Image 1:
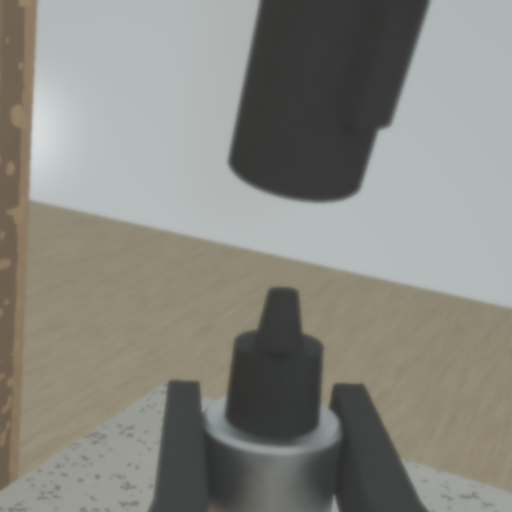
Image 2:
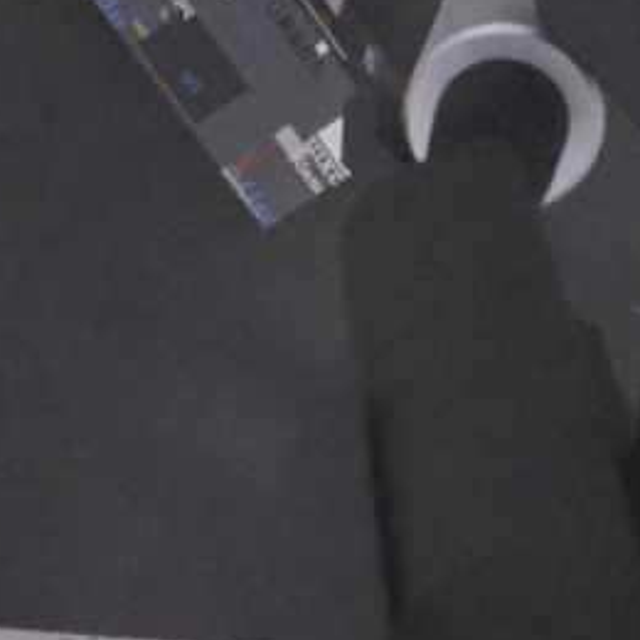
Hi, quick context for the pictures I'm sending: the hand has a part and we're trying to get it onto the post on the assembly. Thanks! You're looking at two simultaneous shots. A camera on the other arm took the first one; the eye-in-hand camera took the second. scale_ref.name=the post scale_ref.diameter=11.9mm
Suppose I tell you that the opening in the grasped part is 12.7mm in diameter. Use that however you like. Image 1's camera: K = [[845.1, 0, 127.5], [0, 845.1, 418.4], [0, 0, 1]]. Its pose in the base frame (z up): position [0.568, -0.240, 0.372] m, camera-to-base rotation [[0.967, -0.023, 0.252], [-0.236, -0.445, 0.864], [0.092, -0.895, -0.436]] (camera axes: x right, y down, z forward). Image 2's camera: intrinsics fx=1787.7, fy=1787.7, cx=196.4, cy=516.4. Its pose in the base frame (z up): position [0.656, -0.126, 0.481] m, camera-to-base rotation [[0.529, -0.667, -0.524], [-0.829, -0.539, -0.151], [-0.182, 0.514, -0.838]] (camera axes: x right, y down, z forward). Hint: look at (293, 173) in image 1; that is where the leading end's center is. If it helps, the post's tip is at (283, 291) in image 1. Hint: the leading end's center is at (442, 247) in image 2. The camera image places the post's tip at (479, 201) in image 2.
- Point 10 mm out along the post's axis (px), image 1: (291, 204)
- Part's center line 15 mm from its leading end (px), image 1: (329, 33)
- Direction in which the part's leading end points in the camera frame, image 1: [-0.12, 0.77, 0.63]
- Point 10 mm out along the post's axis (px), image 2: (463, 255)
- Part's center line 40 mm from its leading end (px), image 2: (515, 619)
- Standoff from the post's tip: 12.9 mm
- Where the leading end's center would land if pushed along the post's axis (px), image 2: (464, 176)
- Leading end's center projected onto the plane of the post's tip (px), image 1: (283, 285)

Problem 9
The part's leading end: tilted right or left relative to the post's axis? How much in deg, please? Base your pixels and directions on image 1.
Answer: Left, 8.6°

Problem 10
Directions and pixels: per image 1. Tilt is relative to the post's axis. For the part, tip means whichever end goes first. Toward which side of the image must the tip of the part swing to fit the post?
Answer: Right

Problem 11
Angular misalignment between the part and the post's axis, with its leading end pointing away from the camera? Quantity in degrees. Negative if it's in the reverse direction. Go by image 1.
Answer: 12.1

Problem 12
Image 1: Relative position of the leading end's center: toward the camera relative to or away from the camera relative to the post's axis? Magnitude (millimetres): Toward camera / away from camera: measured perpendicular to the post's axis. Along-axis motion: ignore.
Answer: Away, 2.4 mm

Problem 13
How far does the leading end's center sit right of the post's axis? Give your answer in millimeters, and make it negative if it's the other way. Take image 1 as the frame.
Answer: -0.1

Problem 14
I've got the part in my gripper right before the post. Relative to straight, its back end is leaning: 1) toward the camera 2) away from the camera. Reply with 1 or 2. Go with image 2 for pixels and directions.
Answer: 2

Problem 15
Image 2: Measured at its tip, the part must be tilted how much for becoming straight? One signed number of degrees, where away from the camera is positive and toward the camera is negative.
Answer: +2.7°
